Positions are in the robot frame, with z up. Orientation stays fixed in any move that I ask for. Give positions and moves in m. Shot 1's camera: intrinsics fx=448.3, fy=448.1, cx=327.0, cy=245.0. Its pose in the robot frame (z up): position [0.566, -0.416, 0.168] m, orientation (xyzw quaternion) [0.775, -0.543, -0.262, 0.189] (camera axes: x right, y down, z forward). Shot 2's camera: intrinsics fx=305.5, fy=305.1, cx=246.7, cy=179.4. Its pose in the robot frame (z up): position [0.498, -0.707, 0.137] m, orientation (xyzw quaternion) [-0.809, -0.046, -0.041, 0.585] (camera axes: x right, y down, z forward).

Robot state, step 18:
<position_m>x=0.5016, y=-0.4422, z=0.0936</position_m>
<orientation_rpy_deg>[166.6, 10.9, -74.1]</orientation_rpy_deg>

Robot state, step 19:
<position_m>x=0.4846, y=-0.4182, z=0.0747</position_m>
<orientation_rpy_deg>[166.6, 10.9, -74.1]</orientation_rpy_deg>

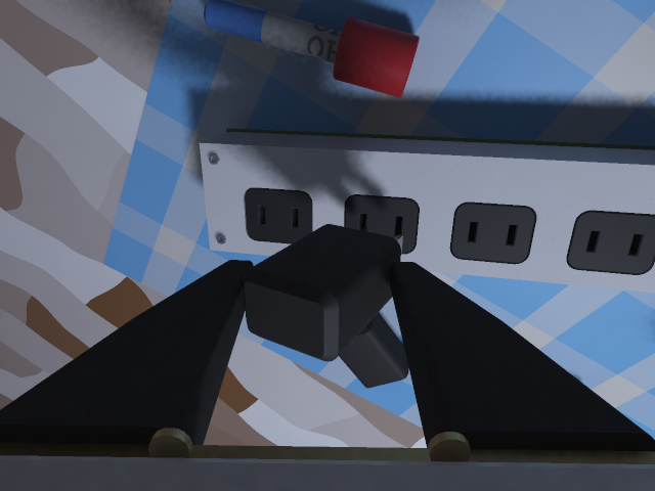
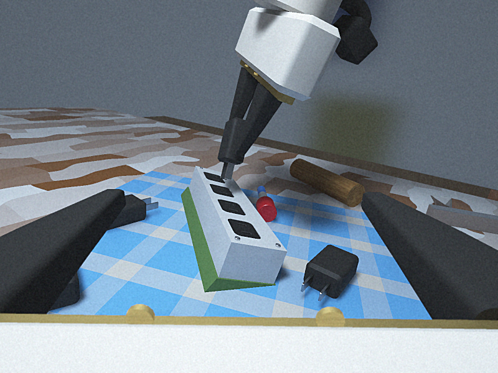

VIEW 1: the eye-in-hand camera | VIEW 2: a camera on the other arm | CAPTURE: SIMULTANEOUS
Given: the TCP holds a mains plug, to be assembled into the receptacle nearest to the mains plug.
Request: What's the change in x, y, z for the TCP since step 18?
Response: x=-0.0170, y=0.0240, z=-0.0189
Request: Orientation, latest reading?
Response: [166.6, 10.9, -74.1]
